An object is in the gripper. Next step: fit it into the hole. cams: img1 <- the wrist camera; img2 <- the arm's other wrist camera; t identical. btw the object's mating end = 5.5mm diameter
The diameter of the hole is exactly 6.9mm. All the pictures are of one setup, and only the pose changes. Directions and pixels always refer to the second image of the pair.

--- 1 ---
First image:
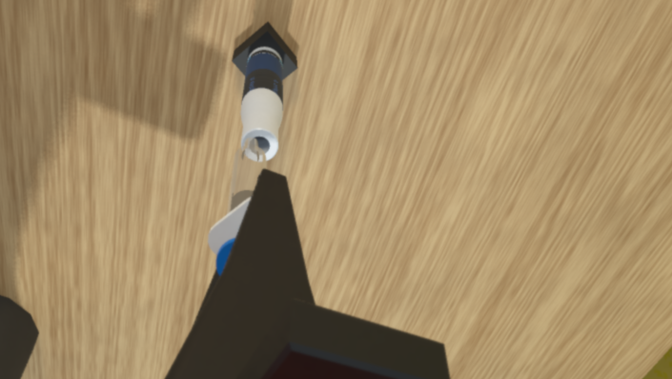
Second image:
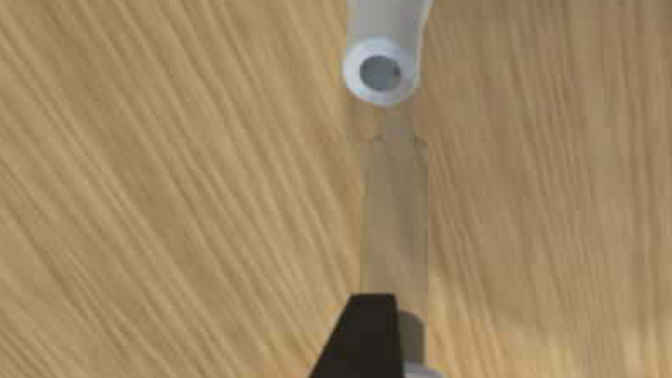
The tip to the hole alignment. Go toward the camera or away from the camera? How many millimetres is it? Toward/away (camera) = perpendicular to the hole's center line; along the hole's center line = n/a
toward, 0.1 mm
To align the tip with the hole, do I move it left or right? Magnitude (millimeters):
left, 3.2 mm
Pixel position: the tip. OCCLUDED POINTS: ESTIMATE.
(399, 87)
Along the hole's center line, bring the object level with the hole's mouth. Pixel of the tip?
(400, 77)

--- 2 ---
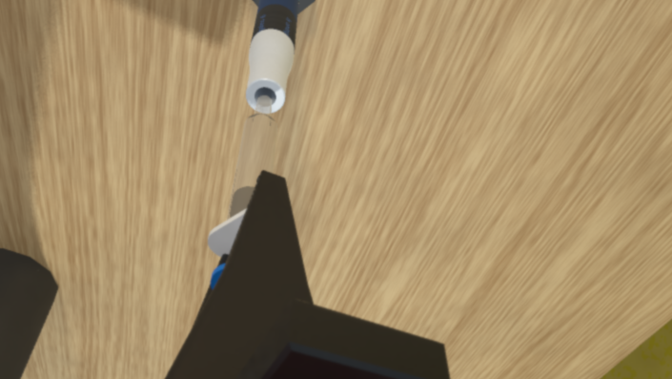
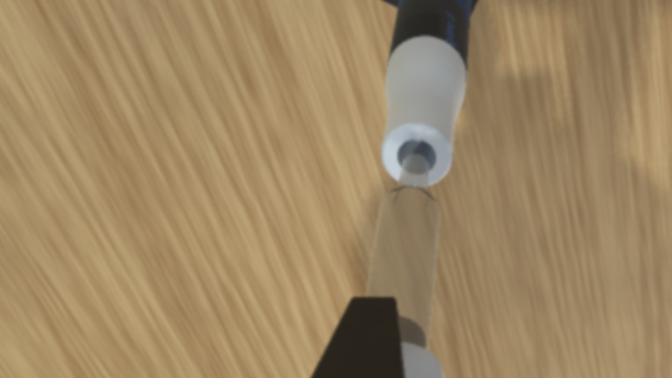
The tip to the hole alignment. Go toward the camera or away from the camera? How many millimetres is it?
0.0 mm
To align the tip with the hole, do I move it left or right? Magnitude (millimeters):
0.0 mm
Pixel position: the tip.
(415, 165)
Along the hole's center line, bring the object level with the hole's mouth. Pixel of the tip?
(416, 157)

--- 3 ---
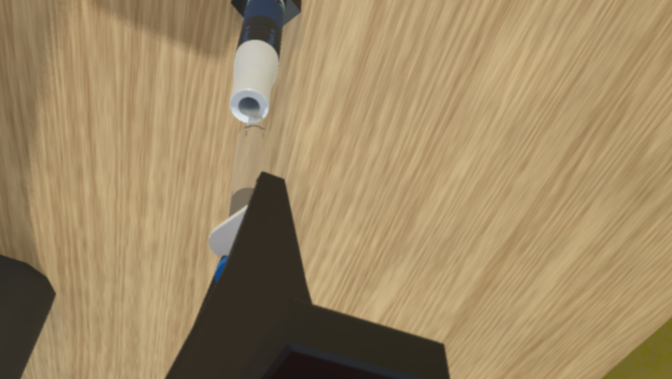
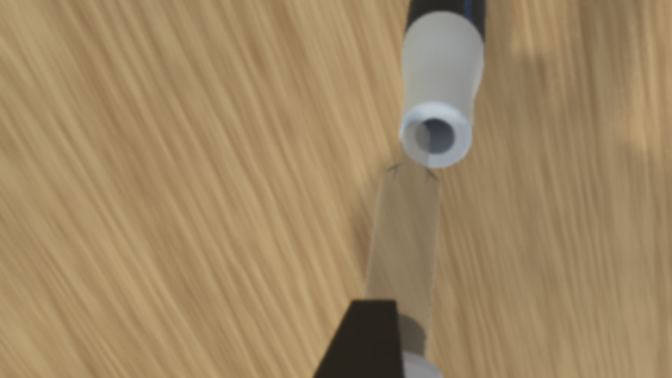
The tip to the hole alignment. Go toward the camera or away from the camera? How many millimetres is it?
away, 1.1 mm
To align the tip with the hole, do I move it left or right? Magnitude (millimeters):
right, 3.3 mm
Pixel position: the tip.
(415, 133)
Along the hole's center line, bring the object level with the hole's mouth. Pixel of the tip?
(416, 128)

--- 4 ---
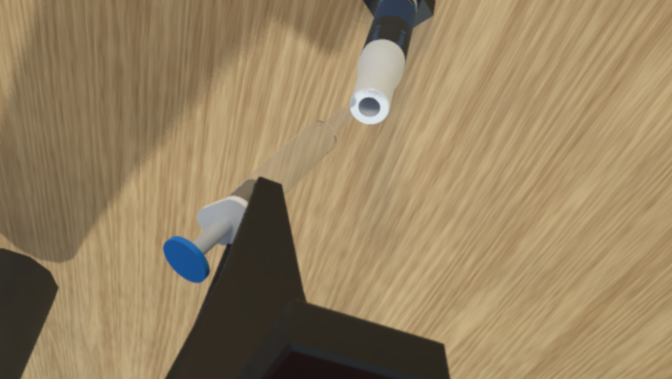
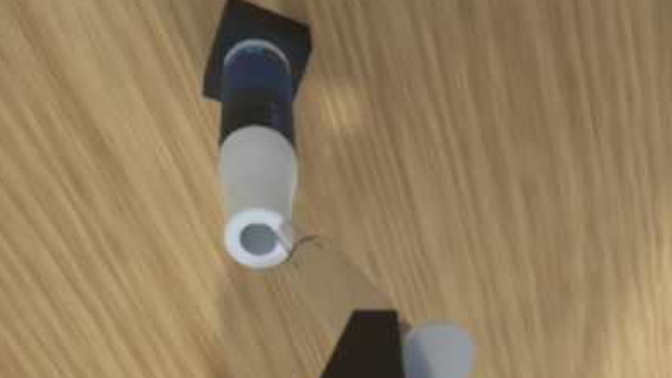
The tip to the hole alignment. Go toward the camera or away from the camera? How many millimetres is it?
away, 4.2 mm
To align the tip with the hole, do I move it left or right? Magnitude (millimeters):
left, 5.1 mm
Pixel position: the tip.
(287, 232)
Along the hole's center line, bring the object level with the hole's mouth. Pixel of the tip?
(287, 219)

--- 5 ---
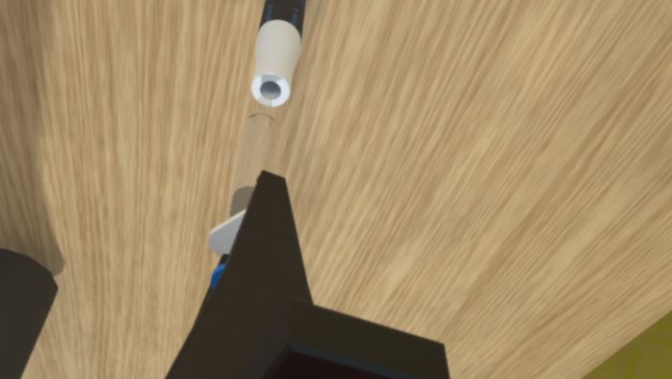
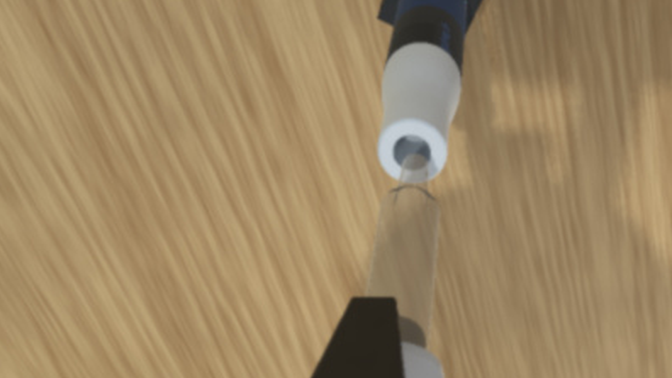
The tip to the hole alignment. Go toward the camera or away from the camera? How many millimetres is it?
away, 0.8 mm
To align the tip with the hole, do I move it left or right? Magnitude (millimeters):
left, 0.9 mm
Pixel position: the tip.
(415, 165)
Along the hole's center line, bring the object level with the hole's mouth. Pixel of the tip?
(417, 149)
